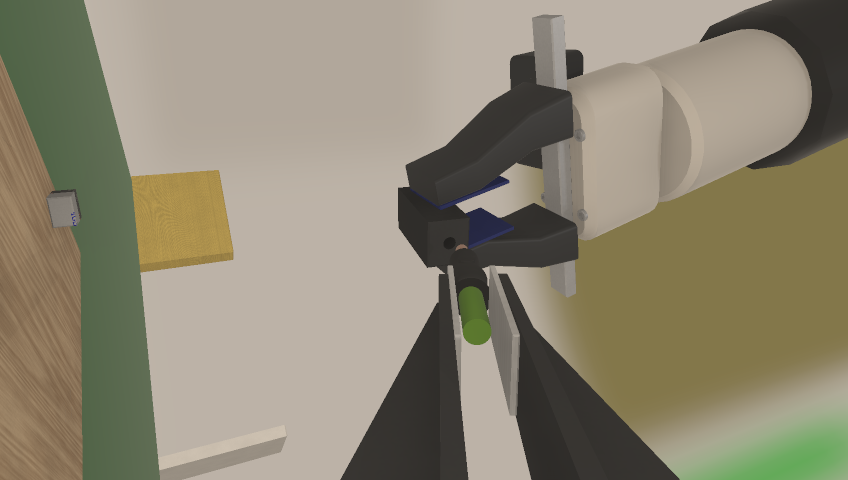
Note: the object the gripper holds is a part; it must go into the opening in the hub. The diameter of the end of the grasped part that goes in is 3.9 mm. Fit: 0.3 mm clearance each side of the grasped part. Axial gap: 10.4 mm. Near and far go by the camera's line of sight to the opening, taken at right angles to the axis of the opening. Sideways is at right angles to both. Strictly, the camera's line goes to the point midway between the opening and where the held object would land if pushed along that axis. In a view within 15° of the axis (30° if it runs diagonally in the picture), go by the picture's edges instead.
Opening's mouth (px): (449, 243)
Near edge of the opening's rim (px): (445, 239)
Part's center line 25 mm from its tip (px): (466, 276)
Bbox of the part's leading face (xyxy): [455, 244, 467, 255]
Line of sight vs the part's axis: 17°
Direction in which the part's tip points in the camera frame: [0.01, -0.27, 0.96]
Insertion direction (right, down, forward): [-0.30, -0.39, 0.87]
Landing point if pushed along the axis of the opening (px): (450, 237)
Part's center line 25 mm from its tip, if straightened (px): (494, 286)
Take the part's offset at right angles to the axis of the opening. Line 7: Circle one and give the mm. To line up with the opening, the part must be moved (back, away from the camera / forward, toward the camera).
Back, away from the camera, 1.4 mm
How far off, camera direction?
1.4 mm too close to the camera.
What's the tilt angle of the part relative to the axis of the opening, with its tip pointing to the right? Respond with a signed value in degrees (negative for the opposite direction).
+9
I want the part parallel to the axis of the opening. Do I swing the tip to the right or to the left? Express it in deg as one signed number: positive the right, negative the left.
-9
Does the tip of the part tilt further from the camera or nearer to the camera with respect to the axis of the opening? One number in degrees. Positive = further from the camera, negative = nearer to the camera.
+18
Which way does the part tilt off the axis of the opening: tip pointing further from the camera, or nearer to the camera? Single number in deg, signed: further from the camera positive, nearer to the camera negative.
+18
